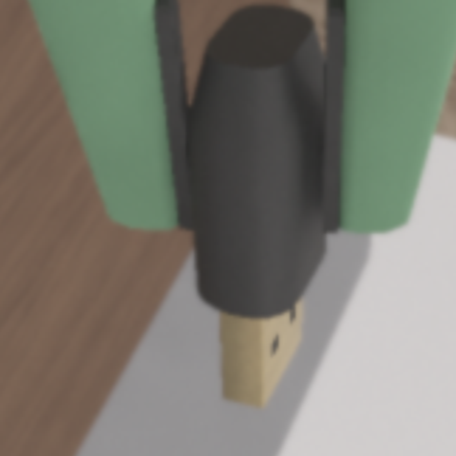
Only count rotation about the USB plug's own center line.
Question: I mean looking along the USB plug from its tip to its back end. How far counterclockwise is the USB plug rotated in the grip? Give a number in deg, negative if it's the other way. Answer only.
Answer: 17.5
